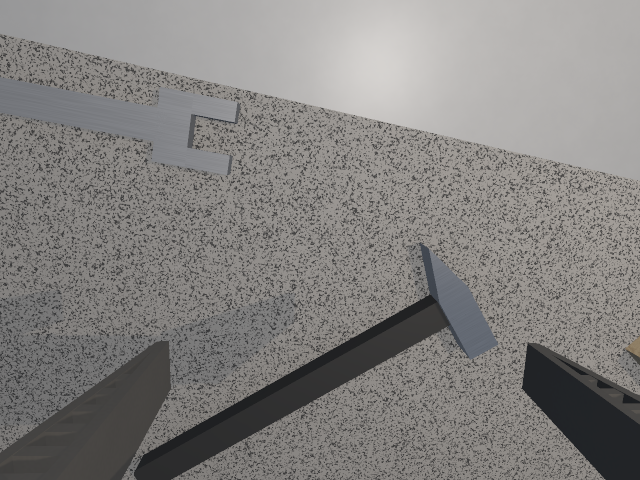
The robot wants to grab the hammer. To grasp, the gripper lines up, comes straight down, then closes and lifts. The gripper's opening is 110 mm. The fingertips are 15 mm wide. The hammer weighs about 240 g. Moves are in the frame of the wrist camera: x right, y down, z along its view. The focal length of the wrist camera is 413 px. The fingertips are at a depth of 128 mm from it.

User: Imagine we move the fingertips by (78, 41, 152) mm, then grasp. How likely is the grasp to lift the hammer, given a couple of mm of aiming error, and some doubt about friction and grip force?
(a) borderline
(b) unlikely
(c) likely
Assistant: b
